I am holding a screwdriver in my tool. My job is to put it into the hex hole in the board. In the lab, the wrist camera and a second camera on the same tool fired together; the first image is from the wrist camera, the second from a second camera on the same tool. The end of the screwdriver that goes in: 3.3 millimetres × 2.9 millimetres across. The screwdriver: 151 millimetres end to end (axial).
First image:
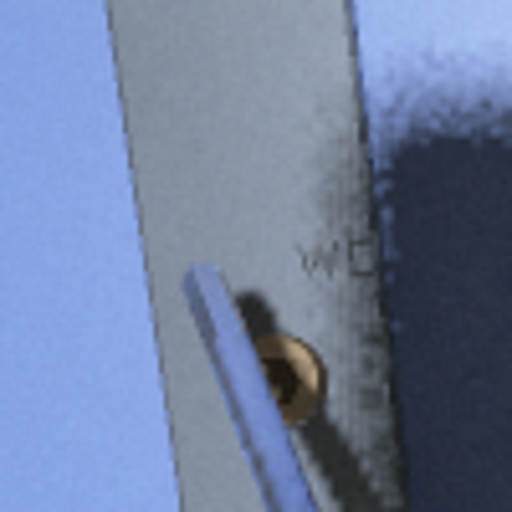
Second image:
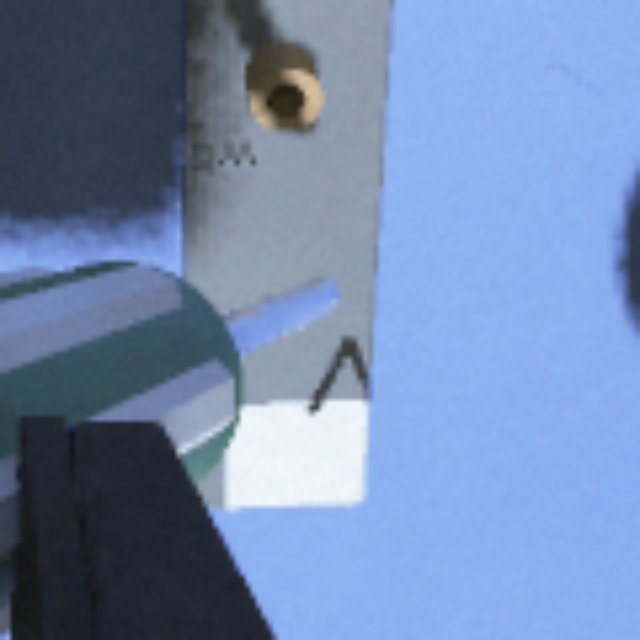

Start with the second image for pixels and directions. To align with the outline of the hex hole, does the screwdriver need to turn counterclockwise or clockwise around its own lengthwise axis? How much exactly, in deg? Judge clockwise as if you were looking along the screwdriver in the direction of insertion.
Unclear from this view: somewhere between 11 degrees clockwise and 18 degrees counterclockwise. A closer look or another angle would help.
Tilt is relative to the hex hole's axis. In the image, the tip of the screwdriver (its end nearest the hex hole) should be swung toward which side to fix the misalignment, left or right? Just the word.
left
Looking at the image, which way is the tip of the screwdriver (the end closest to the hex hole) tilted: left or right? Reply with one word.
right
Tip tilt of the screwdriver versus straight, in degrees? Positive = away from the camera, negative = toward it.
+33°
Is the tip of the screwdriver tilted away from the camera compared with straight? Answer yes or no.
yes
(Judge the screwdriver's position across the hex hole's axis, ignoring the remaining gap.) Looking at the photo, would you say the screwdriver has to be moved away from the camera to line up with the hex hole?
No
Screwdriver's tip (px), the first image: (203, 281)
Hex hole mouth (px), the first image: (276, 381)
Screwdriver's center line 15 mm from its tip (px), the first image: (247, 393)
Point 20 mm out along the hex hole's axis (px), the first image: (228, 385)
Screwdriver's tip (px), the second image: (321, 295)
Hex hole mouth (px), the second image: (286, 100)
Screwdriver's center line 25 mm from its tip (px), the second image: (272, 316)
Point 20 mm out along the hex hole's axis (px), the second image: (316, 217)
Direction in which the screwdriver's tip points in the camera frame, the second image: [0.32, -0.09, 0.94]
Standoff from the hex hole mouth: 21.9 mm
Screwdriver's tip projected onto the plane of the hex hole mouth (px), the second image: (288, 164)
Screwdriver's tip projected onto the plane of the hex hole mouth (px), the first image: (258, 286)
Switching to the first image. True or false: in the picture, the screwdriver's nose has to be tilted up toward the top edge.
False
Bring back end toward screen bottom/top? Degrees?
Toward screen top, 28°
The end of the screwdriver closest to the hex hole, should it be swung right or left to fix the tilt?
It should be swung right.
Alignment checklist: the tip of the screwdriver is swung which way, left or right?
left
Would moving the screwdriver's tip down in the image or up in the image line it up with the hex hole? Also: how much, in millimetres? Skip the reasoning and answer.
6.8 mm down
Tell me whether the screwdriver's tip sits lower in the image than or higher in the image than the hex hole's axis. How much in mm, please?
6.8 mm higher
